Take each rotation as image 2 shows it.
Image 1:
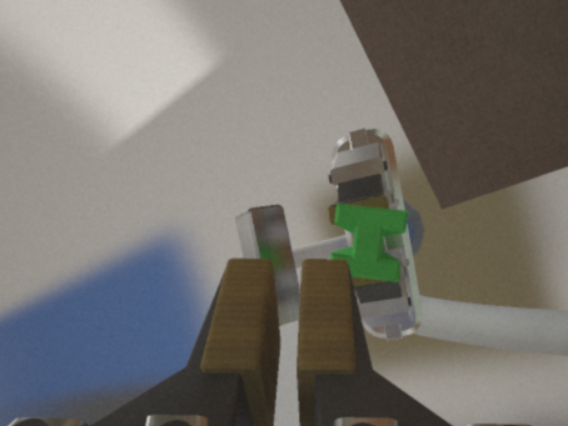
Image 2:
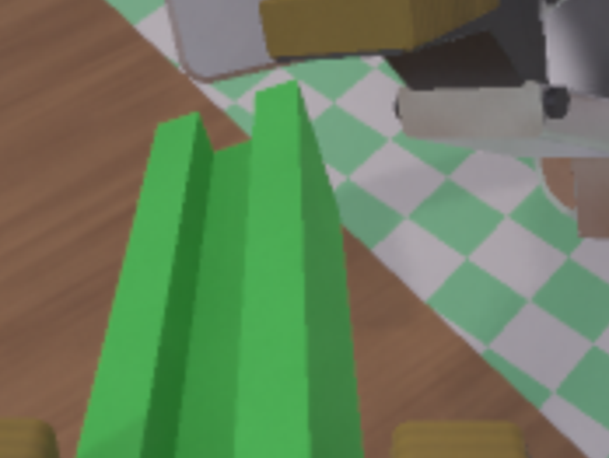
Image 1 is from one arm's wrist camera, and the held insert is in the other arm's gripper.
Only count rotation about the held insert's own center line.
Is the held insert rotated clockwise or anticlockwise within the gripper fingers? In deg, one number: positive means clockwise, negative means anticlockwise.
-18
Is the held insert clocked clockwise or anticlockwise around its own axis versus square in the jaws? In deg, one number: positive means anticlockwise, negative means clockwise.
18
